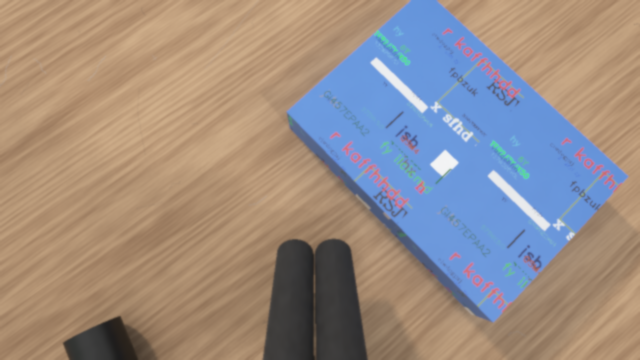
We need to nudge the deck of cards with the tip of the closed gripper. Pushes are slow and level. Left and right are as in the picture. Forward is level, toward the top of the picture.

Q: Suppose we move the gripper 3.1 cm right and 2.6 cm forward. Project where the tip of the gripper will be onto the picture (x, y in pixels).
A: (411, 183)

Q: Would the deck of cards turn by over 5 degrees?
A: No.
